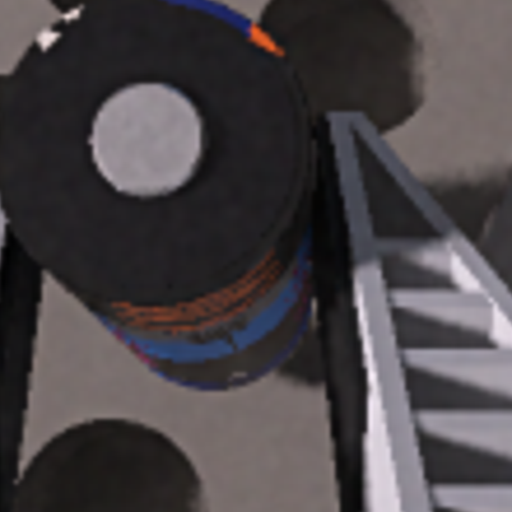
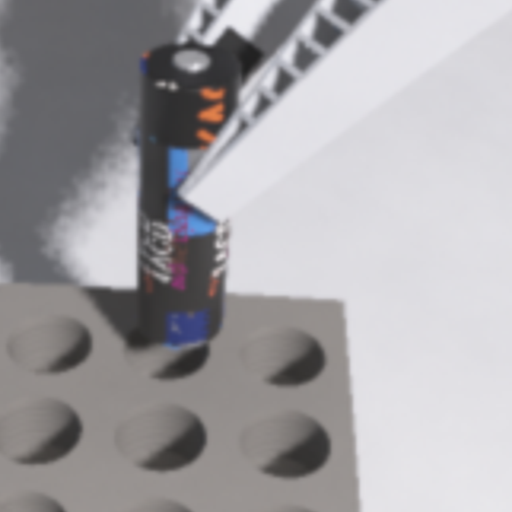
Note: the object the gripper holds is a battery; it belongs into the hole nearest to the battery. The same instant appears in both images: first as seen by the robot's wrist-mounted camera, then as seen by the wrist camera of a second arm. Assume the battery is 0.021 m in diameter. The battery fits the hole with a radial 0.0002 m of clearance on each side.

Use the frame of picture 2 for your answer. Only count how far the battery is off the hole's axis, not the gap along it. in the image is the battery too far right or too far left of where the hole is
too far right

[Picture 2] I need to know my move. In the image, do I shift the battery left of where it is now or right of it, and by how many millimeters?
Left of it, 2.9 mm

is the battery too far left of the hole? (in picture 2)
no

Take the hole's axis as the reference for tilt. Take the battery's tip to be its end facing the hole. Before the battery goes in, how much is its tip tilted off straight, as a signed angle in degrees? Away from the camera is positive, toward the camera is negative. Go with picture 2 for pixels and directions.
-2°

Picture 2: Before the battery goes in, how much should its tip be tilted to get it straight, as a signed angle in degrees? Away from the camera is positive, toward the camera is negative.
+2°
